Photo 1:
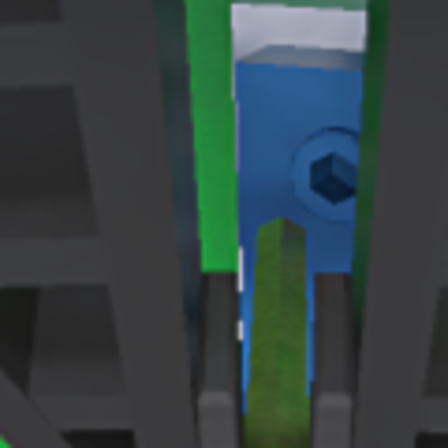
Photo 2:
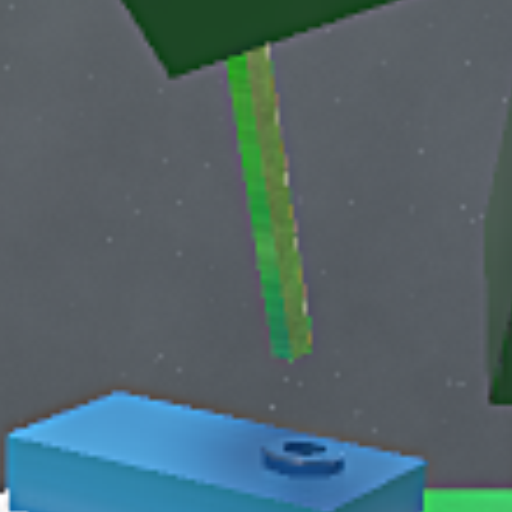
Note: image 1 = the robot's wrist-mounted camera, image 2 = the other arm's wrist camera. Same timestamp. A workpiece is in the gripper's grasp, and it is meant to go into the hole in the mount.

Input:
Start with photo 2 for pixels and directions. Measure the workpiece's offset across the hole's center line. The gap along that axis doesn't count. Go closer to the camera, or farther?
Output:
Closer.

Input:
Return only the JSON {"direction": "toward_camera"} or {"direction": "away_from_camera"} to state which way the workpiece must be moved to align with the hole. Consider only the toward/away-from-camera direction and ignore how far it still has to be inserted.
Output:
{"direction": "toward_camera"}

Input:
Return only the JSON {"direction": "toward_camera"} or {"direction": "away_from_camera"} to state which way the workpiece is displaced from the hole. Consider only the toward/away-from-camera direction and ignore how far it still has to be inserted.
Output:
{"direction": "away_from_camera"}

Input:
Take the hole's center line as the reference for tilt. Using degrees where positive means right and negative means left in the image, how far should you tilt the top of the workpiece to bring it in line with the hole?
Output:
11°

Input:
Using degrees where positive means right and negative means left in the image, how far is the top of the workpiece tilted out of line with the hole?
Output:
-11°

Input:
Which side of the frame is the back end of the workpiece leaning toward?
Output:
Left

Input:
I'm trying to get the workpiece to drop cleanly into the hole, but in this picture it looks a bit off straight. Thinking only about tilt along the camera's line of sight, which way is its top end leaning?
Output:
Toward the camera

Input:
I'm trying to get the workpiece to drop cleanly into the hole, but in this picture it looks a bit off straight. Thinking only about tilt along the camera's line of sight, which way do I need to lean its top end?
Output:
Away from the camera

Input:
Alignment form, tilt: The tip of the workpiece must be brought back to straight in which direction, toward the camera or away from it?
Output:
The tip must be brought back 18° toward the camera.

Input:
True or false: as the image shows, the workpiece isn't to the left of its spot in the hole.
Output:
False

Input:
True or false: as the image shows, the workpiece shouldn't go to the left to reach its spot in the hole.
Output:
True

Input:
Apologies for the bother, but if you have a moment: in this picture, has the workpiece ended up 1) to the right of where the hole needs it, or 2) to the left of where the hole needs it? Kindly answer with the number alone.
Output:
2
